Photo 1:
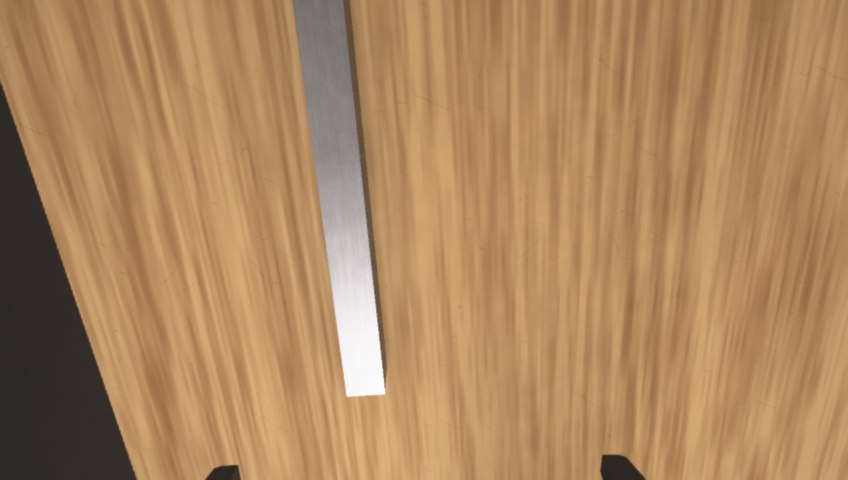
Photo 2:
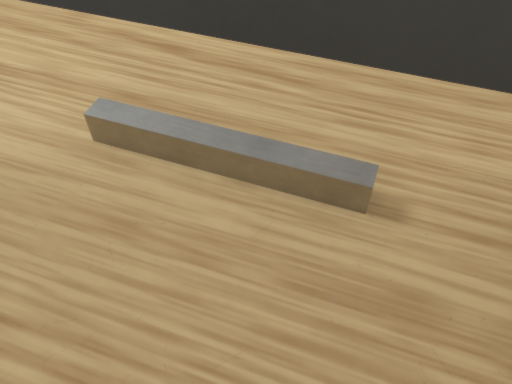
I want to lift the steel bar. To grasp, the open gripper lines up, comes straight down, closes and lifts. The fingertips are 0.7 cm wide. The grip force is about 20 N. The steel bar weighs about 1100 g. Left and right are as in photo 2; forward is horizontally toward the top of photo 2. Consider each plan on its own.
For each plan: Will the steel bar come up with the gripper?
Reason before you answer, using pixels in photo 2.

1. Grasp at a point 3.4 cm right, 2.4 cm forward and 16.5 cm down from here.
Open fingertips: (194, 198) and (247, 120)
Their height above the table: 1.1 cm
Way in: clear.
The fingers overlap it by 1.7 cm from their tips.
Width at the pads: 2.2 cm
Once gripped, the pads press on it head-on.
Weight: about 1100 g
Center of mass: (223, 151), 0.1 cm horizontally from the middle of where it's gripped
The pads can hold that.
Answer: Yes

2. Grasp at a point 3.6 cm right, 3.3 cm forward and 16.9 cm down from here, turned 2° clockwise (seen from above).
Open fingertips: (196, 191) and (251, 117)
Their height above the table: 0.7 cm
Way in: clear.
The fingers overlap it by 2.1 cm from their tips.
Width at the pads: 2.2 cm
Once gripped, the pads press on it head-on.
Weight: about 1100 g
Center of mass: (223, 151), 0.3 cm horizontally from the middle of where it's gripped
The pads can hold that.
Answer: Yes
